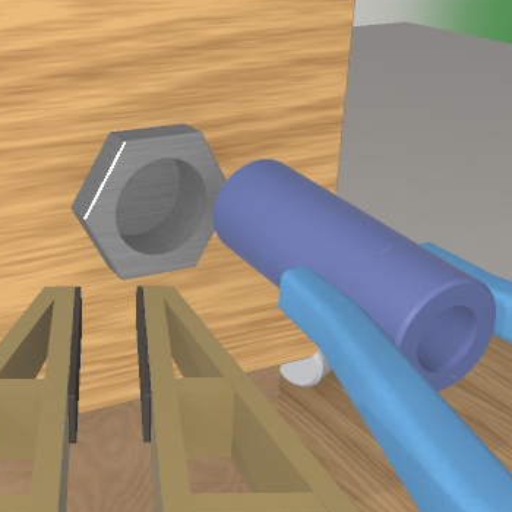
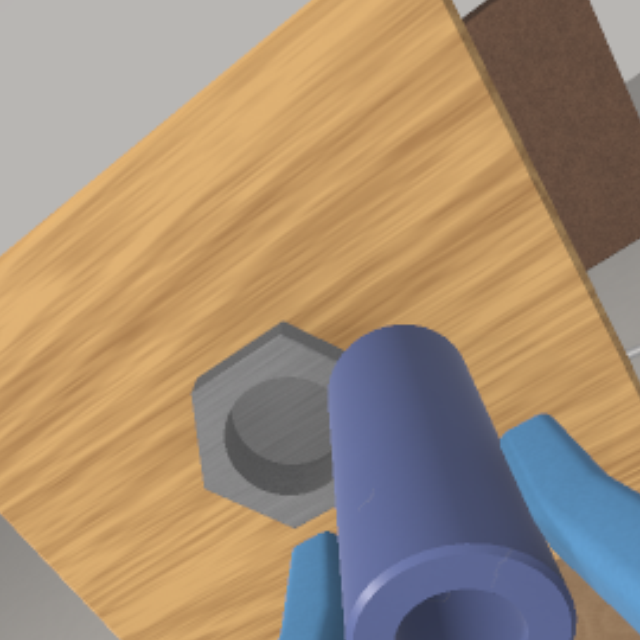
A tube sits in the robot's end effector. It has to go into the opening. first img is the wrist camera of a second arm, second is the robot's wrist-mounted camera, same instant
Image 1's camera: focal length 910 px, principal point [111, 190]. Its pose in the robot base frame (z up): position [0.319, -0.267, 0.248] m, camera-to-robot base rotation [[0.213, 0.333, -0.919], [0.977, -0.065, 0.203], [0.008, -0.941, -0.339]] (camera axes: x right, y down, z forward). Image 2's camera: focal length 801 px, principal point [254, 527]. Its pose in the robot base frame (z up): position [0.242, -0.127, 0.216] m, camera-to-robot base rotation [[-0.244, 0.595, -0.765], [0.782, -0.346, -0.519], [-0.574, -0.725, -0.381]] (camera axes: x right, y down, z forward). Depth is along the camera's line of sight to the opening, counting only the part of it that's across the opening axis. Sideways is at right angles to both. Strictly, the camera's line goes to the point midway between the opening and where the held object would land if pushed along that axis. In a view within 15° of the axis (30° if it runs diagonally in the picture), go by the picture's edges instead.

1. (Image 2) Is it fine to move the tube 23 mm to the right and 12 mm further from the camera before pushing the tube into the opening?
Not yet. That move goes the wrong way. Tilt the tube's tail end 3° nearer to the camera, pivoting on its leading end. Shift the tube 23 mm to the left and 12 mm further from the camera. Then guide it straight in.

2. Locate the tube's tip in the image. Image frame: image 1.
[256, 206]

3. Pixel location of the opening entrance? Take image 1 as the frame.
[162, 207]

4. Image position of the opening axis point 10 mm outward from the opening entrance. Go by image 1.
[179, 219]

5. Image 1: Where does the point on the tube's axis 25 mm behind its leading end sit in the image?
[310, 243]

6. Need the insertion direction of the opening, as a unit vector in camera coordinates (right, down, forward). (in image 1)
[-0.41, -0.31, 0.86]

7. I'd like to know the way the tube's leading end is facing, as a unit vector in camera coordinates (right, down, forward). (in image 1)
[-0.41, -0.36, 0.84]

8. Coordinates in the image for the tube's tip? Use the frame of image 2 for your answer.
[398, 392]

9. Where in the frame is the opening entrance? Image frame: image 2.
[288, 438]

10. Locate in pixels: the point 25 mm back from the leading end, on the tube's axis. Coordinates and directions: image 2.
[413, 452]

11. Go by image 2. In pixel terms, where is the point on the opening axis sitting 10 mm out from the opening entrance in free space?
[286, 459]

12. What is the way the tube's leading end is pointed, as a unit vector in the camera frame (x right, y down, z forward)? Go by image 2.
[0.05, -0.55, 0.83]

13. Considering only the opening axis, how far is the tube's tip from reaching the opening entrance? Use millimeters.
7 mm

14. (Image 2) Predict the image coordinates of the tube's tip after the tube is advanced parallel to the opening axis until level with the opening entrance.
[395, 379]

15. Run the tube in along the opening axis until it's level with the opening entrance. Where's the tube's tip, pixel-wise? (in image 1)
[243, 198]

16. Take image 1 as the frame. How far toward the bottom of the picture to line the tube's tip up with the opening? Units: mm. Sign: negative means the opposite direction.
14

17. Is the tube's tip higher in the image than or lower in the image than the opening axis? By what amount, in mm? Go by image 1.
14 mm higher

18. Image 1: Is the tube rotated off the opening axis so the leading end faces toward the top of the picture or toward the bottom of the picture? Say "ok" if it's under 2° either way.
up

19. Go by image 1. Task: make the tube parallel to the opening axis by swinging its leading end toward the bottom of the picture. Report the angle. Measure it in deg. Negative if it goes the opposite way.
3
